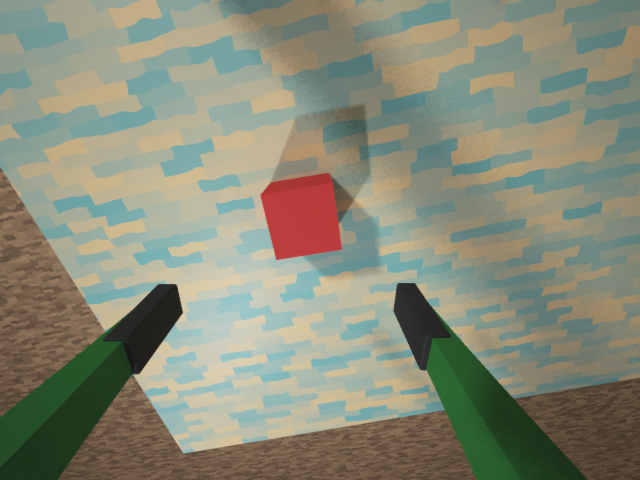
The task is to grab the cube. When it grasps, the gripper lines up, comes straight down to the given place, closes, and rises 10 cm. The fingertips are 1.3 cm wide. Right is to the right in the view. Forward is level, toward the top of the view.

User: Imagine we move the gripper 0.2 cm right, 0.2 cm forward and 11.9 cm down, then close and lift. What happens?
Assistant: It's held firmly, and lifts cleanly.
